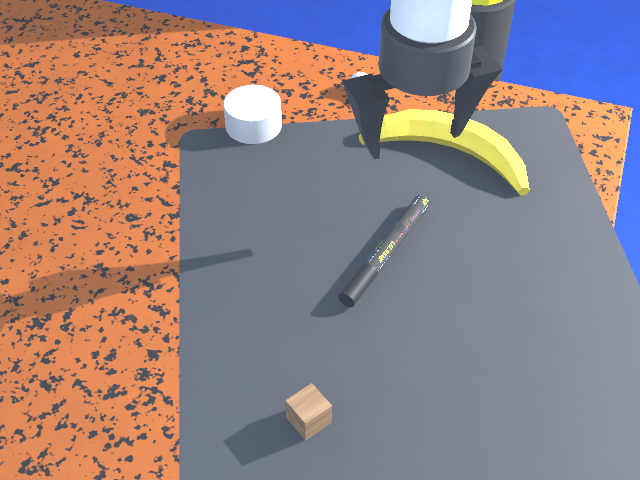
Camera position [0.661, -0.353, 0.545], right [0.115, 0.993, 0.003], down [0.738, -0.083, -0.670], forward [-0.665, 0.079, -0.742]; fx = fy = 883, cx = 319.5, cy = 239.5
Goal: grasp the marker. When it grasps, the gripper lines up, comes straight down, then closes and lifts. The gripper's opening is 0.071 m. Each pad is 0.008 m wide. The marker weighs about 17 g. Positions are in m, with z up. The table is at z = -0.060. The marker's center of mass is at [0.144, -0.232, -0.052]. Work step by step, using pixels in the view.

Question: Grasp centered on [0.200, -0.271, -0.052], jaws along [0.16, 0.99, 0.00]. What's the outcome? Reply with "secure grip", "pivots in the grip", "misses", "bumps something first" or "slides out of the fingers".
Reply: Open fingertips: [310, 300] and [393, 303]
Their height above the table: 0.008 m
Way in: clear.
The fingers overlap it by 0.008 m from their tips.
They meet a corner or a slope.
That's too steep for friction to hold.
Answer: slides out of the fingers
